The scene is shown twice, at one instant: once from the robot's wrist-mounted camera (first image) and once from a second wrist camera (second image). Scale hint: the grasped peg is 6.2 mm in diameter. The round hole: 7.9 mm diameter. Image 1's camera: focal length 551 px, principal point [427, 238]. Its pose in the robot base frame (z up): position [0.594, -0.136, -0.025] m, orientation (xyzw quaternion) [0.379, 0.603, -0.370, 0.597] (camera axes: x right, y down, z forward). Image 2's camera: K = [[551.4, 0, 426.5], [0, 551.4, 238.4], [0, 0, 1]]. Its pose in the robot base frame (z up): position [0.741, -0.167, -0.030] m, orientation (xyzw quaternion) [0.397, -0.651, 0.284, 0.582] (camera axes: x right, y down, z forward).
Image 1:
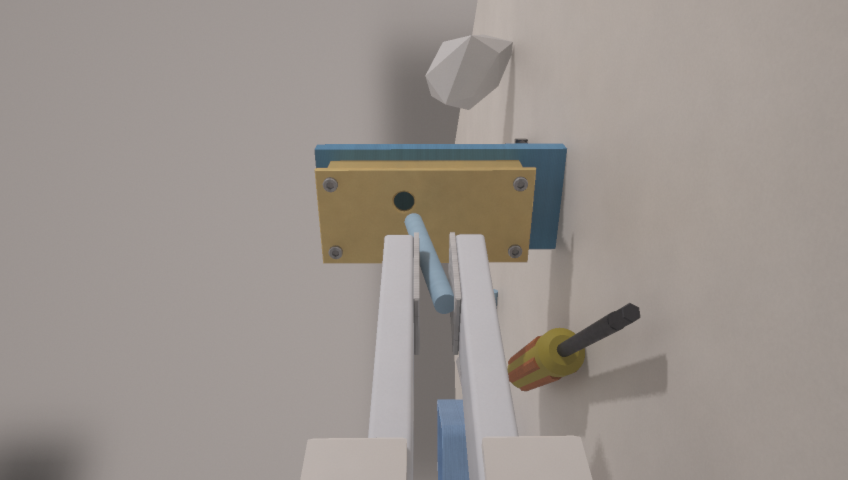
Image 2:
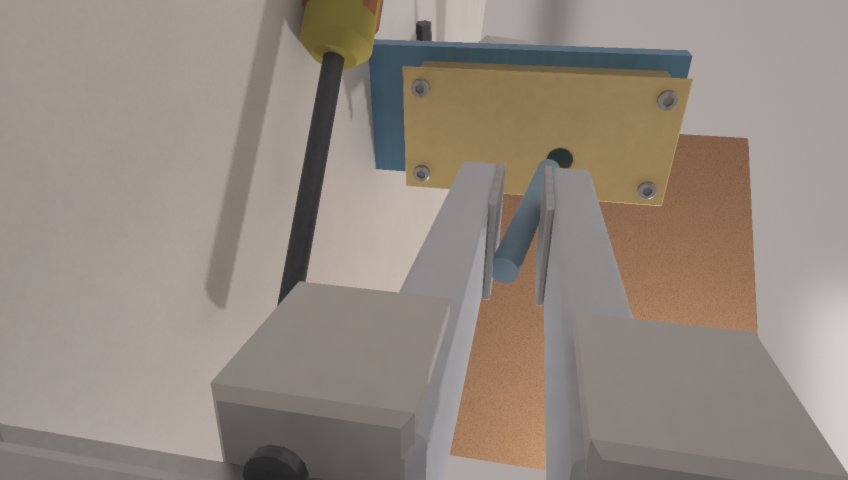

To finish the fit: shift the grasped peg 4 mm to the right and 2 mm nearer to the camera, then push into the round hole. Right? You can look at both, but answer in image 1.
Not yet. That move goes the wrong way. Tilt the grasped peg's tail end 10° to the left, pivoting on its tip. Shift the grasped peg 4 mm to the left and 2 mm nearer to the camera. Then slide it straight in.
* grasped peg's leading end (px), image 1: [413, 221]
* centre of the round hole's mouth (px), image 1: [404, 202]
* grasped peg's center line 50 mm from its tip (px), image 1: [442, 297]
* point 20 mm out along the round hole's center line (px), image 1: [402, 224]
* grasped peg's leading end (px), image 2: [548, 169]
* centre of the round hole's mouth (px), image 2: [559, 161]
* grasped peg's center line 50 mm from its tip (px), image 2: [507, 261]
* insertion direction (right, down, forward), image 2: [0.19, -0.52, 0.83]
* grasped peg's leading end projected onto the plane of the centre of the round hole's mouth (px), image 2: [548, 152]
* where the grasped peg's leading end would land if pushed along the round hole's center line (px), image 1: [413, 208]

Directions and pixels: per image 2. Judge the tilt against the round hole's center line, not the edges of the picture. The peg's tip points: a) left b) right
b
